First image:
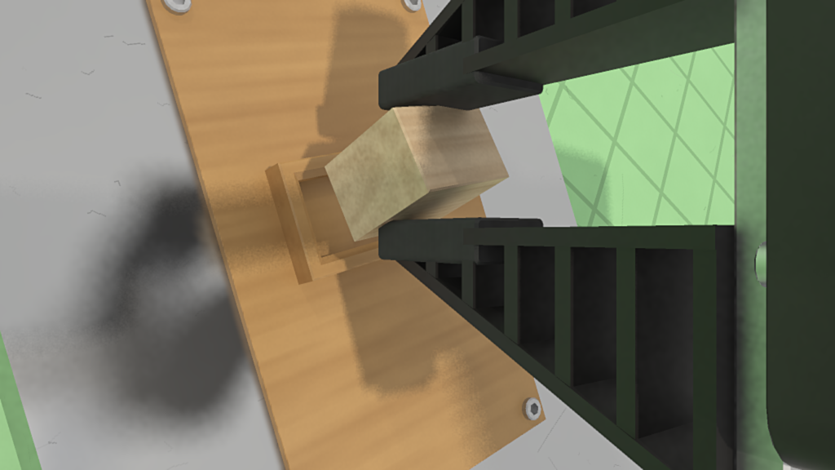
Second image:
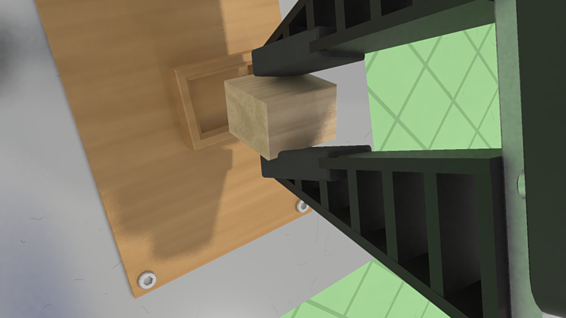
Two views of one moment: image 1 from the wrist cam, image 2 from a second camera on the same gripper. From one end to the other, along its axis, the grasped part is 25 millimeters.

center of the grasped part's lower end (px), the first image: (381, 196)
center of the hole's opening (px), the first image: (357, 206)
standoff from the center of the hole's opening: 14.0 mm

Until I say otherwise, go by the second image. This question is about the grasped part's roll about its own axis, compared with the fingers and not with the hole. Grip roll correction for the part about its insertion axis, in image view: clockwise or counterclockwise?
clockwise
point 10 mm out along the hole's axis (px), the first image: (381, 197)
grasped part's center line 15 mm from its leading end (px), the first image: (423, 166)

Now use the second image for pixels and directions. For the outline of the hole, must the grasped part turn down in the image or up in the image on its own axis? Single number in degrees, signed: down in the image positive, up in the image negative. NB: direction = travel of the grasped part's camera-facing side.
1.5

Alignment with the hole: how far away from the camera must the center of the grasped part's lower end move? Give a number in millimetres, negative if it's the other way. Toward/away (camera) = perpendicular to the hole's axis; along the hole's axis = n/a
-2.9

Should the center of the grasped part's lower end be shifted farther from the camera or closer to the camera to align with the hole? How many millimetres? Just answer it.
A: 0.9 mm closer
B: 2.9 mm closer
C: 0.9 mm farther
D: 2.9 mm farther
B
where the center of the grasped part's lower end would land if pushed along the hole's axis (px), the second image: (237, 95)

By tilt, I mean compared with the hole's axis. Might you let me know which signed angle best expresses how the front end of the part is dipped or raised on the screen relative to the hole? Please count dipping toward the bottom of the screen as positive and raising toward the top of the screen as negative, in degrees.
-11.4°

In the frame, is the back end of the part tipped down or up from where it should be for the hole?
down
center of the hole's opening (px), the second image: (230, 98)
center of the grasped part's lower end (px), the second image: (259, 98)
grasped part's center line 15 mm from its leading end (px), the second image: (284, 112)
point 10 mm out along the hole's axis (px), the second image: (245, 100)
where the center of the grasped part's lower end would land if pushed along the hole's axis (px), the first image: (347, 209)
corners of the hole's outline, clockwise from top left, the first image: (301, 178), (387, 161), (407, 232), (324, 256)
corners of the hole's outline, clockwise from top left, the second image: (191, 80), (255, 64), (264, 114), (203, 134)

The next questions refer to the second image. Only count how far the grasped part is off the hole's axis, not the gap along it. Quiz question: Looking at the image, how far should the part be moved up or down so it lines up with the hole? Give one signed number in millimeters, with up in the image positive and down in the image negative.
-1.2 mm

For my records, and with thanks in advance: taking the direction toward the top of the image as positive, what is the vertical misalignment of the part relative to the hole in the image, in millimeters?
+1.2 mm
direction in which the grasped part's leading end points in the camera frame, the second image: [-0.53, -0.37, 0.76]
